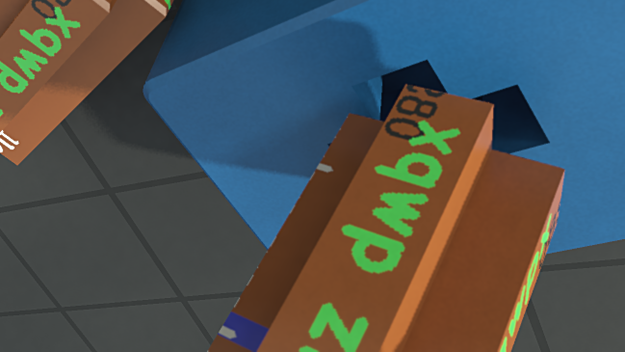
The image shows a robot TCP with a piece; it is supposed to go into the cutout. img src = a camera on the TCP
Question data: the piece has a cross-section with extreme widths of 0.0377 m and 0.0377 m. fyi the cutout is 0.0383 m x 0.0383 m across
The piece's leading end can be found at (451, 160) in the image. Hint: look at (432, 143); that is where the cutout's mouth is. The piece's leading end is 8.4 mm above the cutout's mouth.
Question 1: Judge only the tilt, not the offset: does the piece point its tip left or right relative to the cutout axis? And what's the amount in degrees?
19.8° right

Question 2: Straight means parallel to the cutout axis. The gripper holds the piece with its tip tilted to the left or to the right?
The tip is tilted to the right.

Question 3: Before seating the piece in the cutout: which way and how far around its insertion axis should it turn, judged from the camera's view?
counterclockwise 24.5°

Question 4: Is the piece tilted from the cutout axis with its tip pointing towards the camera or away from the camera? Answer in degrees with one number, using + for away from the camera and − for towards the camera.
-7.3

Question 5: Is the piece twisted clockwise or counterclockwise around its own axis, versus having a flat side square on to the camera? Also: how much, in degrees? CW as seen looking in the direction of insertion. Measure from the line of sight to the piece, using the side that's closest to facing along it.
15.1° counterclockwise

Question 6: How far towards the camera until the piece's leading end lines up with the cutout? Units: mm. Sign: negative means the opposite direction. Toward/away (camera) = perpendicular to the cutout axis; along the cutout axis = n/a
-3.3

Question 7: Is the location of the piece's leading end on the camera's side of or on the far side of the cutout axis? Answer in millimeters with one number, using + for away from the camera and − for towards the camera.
-3.3
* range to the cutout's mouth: 16.4 cm
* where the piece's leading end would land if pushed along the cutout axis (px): (450, 131)
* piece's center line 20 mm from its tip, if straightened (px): (453, 242)
